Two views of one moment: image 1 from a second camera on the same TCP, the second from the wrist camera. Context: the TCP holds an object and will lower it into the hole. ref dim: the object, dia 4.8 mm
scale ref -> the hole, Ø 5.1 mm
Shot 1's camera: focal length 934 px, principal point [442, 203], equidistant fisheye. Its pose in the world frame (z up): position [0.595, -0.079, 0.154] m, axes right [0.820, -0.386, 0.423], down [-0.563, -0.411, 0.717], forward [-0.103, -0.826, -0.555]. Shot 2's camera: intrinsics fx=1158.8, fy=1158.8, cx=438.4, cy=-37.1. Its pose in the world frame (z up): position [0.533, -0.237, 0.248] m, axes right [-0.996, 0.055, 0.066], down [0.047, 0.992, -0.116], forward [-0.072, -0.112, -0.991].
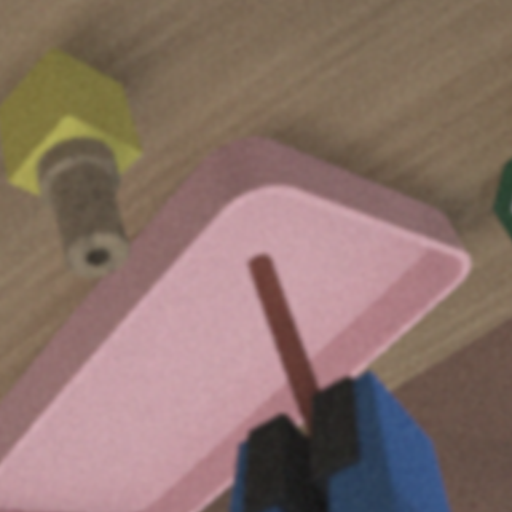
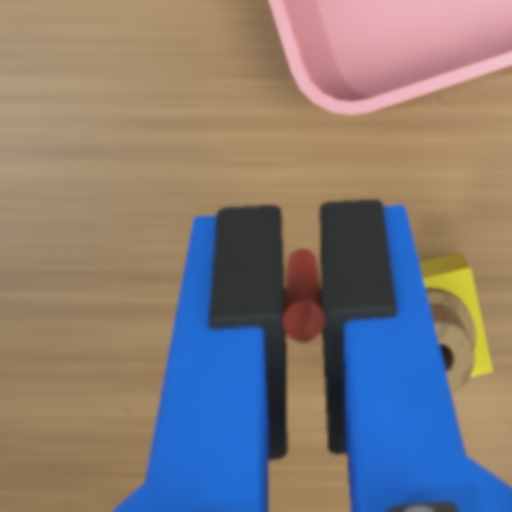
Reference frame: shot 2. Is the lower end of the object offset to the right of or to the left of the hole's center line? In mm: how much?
Left, 23.0 mm

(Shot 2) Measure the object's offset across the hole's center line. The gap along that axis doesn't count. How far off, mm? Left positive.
23.0 mm

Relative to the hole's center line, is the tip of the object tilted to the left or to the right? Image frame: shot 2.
Left

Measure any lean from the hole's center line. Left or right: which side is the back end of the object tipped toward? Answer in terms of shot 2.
Right

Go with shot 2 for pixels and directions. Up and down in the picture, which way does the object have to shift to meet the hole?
Down

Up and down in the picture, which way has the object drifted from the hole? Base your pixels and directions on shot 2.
Up

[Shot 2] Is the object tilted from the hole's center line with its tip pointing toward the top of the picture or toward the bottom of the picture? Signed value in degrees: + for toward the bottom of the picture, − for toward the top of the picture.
1

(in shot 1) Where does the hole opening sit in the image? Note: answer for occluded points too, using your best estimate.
[98, 257]

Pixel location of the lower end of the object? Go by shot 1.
[259, 261]

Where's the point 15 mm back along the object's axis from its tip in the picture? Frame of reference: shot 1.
[283, 328]

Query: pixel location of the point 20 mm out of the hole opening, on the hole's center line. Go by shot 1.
[123, 345]

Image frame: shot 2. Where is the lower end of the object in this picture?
[302, 263]

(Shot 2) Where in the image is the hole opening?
[439, 358]

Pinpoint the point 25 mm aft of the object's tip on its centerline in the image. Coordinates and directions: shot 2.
[302, 285]

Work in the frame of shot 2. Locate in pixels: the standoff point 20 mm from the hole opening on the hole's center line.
[448, 387]

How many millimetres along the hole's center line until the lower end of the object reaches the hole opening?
8.2 mm

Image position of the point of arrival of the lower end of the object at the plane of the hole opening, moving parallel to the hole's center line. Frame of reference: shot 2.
[304, 256]

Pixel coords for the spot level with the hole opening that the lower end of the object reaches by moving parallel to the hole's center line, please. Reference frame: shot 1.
[246, 229]
